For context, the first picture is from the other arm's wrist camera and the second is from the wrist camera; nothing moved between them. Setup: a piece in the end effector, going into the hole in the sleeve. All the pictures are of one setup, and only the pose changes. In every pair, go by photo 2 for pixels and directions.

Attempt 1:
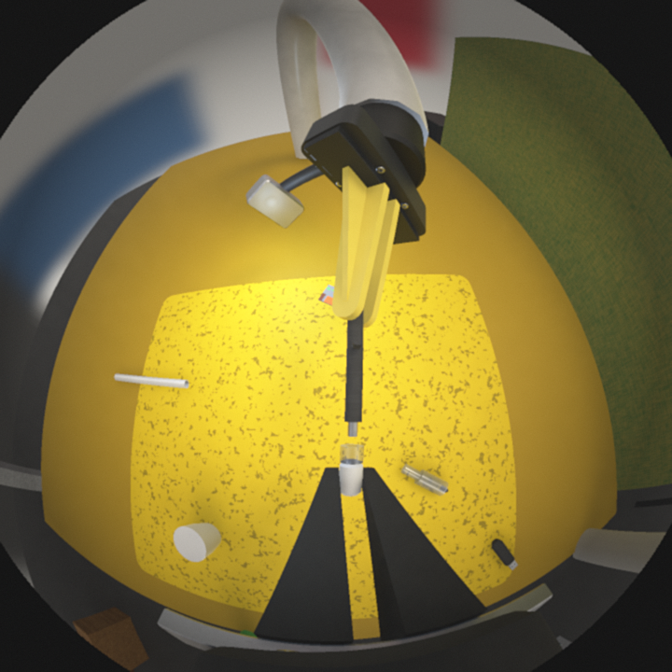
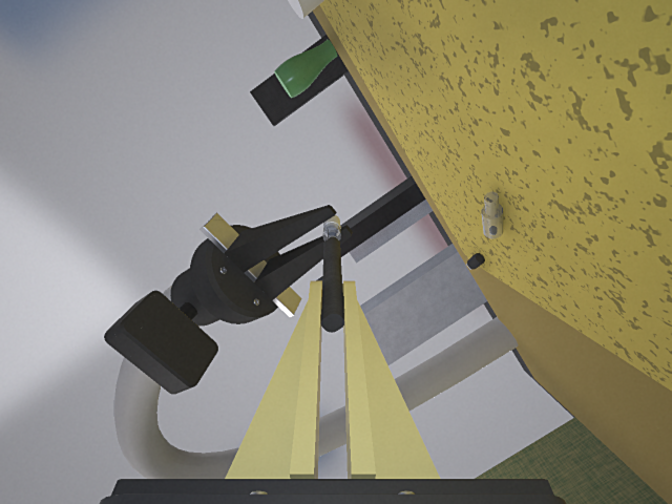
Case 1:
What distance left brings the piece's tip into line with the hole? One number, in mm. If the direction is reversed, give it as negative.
0.0
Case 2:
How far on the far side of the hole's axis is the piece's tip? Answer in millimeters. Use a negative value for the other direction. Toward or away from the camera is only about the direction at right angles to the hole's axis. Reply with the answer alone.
0.0
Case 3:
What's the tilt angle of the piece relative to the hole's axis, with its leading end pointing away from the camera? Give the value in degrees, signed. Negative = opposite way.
0
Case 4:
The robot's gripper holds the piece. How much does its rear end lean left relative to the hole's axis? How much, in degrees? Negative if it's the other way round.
0

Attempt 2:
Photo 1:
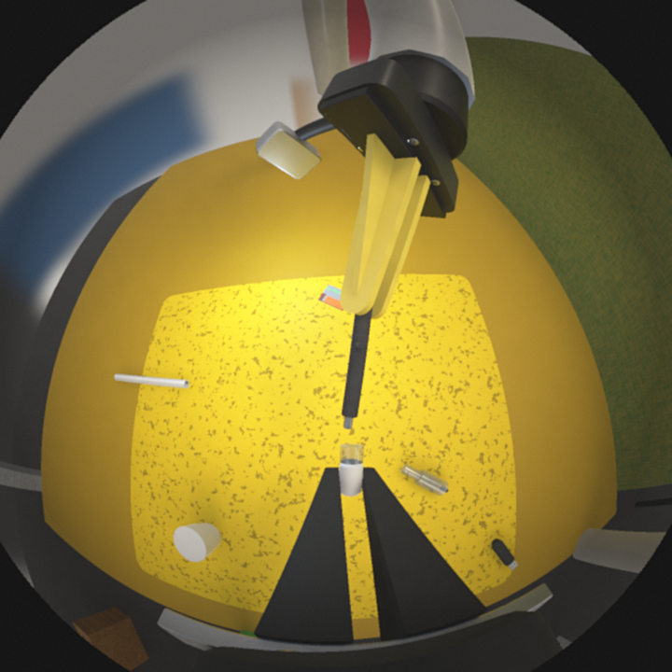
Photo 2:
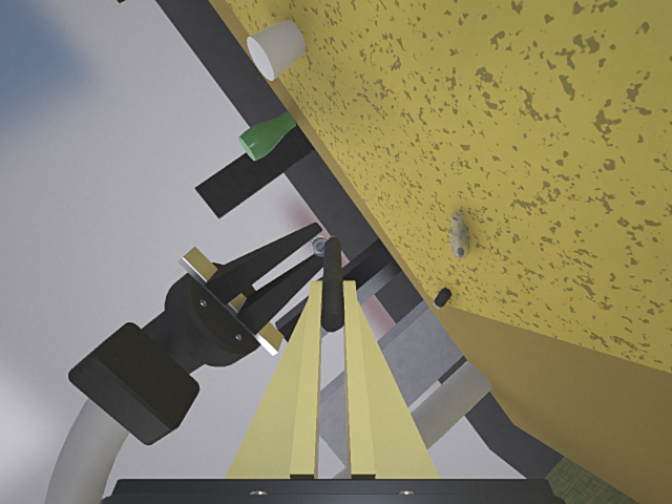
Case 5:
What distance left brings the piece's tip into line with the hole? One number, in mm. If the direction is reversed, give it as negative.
5.4
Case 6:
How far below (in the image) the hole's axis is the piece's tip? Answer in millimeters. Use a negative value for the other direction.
-6.7
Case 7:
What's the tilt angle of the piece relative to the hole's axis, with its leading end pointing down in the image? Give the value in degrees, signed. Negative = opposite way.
-14
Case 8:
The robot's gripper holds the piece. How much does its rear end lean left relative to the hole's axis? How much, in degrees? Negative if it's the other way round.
9
